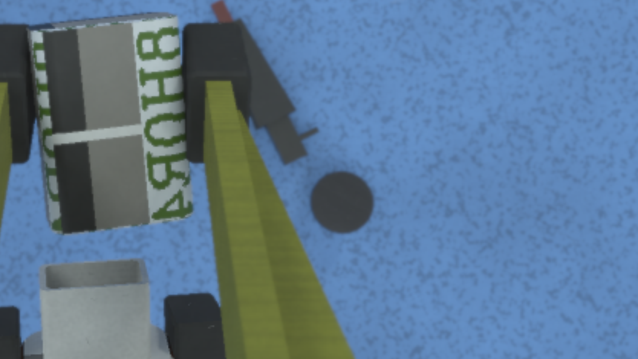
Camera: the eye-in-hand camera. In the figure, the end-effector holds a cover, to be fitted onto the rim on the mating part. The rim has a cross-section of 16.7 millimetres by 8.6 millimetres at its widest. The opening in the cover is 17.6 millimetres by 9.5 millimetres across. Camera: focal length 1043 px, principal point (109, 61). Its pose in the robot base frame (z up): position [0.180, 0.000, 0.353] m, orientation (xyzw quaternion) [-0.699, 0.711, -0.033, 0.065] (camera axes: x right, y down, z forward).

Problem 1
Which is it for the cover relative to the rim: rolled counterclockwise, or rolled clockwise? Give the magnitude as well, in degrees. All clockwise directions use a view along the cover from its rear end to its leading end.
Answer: Counterclockwise, 5°
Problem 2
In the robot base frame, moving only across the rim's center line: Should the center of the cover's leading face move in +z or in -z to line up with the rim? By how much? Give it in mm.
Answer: -z, 5.9 mm
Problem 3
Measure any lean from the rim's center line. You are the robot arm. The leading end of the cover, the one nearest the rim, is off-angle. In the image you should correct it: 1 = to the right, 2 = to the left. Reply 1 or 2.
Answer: 2
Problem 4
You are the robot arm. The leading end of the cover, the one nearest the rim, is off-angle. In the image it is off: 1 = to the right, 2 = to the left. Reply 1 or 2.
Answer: 1
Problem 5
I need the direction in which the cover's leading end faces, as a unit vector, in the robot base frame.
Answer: [-0.96, -0.07, -0.27]
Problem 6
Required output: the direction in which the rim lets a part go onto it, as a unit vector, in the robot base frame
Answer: [-0.91, 0.00, -0.41]
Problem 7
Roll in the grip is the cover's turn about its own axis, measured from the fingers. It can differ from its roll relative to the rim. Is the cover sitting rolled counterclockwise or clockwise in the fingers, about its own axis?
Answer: Counterclockwise
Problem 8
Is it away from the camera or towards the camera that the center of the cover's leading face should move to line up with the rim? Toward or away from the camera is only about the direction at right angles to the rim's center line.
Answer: Away
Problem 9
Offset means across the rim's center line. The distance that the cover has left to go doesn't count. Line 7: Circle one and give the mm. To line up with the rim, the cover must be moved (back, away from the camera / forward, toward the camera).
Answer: Back, away from the camera, 6.7 mm
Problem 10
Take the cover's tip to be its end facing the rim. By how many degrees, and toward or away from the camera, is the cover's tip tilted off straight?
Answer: 9 degrees, toward the camera.
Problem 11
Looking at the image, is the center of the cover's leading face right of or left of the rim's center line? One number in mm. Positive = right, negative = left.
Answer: 4.2
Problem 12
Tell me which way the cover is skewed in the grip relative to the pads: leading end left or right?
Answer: Right
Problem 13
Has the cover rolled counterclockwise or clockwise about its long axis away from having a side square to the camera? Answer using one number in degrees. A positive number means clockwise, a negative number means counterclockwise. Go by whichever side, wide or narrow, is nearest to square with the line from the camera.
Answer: -8
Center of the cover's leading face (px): (119, 216)
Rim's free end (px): (93, 273)
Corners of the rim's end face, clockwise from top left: (38, 264), (143, 257), (150, 283), (39, 291)
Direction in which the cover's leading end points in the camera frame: [0.09, 0.99, 0.13]
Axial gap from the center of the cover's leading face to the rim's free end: 12.7 mm
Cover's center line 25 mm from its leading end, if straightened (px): (114, 50)
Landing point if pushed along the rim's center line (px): (121, 294)
